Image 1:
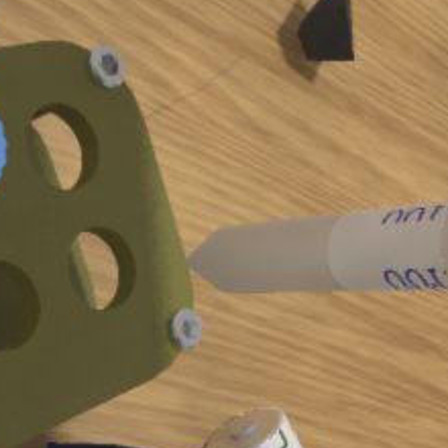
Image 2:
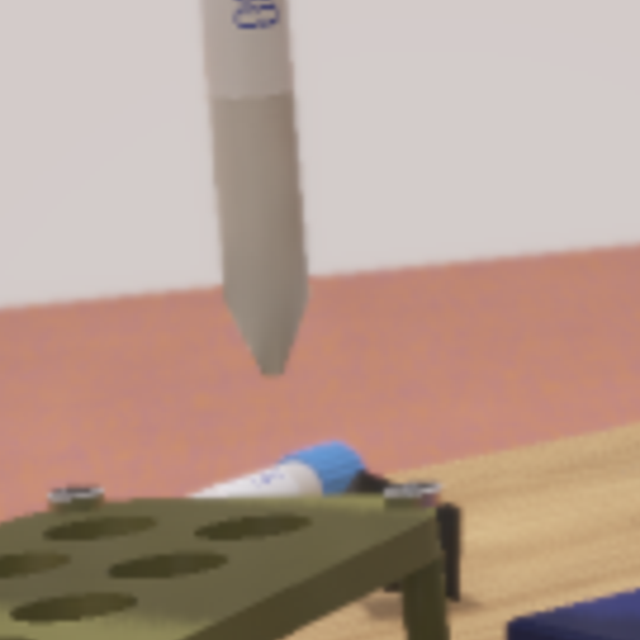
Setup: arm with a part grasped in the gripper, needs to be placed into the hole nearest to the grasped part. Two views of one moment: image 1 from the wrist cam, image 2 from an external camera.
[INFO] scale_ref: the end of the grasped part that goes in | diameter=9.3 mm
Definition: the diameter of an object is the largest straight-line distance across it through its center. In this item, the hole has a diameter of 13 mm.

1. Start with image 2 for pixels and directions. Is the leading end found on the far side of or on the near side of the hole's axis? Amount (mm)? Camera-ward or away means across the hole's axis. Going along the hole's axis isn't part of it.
Far side, 2.2 mm
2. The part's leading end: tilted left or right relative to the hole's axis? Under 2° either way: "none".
none
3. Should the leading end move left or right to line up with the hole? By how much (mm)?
Left, 3.9 mm
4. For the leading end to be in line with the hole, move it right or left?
Left
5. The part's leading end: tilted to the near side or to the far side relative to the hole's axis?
Far side
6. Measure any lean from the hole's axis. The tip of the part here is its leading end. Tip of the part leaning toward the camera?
No
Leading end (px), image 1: (192, 261)
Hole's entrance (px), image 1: (102, 268)
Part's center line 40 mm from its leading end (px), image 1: (417, 247)
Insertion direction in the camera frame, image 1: [-0.64, 0.03, 0.77]
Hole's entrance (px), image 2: (253, 527)
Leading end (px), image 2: (273, 373)
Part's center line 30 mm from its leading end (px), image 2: (251, 99)
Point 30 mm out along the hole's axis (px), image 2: (224, 252)
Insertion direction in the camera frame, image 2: [0.10, 0.98, 0.20]
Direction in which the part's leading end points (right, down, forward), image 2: [0.06, 0.95, 0.31]
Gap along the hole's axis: 16.1 mm
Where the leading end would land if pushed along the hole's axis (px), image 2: (288, 519)
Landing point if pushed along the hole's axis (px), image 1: (125, 275)
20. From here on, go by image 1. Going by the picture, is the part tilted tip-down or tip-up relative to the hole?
tip-up
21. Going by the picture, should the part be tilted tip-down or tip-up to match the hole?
tip-down
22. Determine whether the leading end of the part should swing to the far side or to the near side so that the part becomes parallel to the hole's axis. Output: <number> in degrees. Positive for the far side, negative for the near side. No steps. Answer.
-5
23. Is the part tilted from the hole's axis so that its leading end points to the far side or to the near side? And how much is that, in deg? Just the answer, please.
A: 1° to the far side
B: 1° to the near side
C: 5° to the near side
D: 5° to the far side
D
